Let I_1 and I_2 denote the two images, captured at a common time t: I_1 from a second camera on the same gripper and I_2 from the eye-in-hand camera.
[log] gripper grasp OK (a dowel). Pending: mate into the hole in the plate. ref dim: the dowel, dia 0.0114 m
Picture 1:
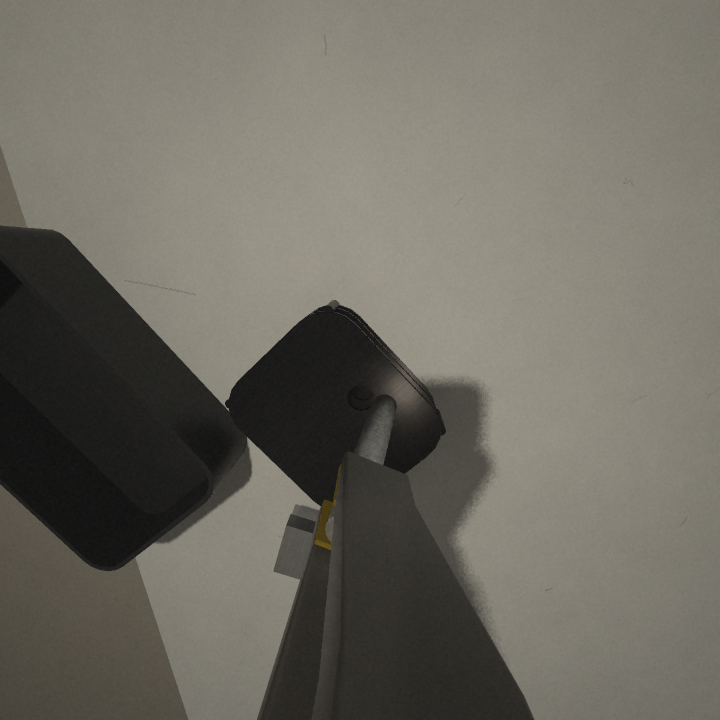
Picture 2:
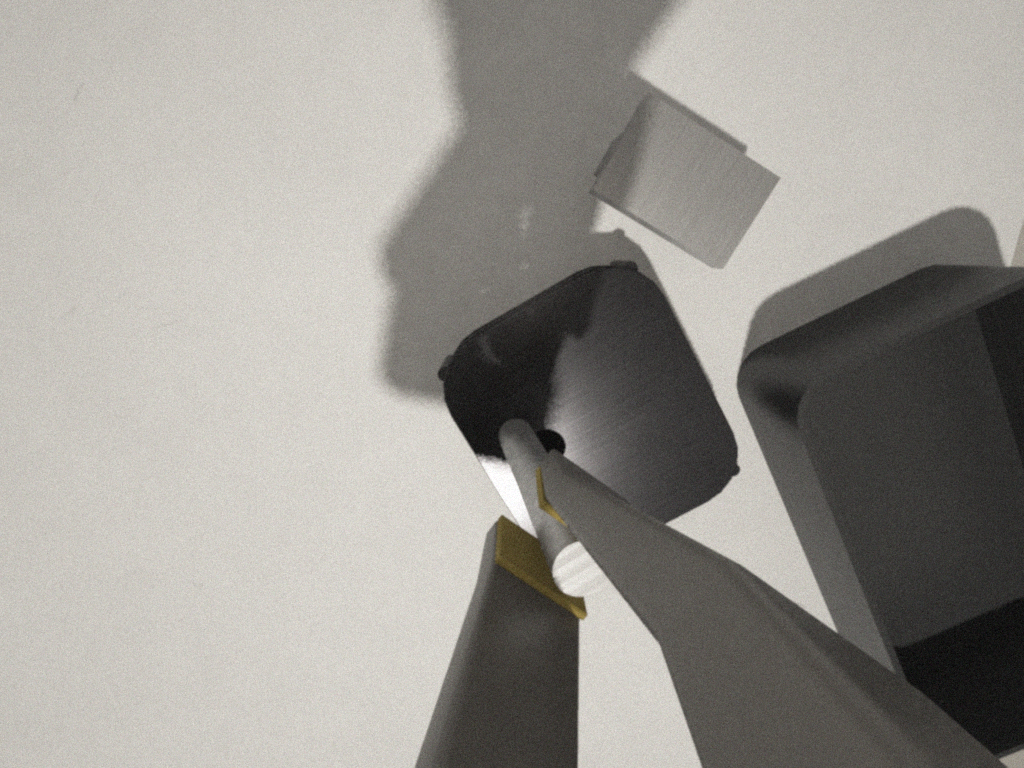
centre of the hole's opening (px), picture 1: (360, 398)
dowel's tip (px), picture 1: (384, 405)
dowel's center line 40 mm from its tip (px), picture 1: (371, 448)
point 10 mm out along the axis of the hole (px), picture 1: (359, 405)
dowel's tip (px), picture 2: (515, 435)
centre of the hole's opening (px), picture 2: (546, 447)
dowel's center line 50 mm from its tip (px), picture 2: (545, 494)
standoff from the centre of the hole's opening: 2 mm
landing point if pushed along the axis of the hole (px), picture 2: (515, 433)
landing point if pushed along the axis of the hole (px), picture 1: (384, 403)

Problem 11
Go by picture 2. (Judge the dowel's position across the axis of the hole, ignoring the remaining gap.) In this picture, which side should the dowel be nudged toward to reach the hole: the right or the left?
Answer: It should be nudged toward the right.

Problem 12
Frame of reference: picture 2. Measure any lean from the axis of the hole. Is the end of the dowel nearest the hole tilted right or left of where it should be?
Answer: left

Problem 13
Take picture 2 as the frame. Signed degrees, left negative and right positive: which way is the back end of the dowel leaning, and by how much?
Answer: +7°

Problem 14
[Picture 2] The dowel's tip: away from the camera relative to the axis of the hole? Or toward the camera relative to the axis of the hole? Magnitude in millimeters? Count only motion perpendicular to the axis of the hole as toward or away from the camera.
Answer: toward, 7 mm

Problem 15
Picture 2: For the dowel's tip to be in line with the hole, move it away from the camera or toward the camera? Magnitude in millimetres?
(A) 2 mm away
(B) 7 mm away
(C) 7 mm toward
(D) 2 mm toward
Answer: B
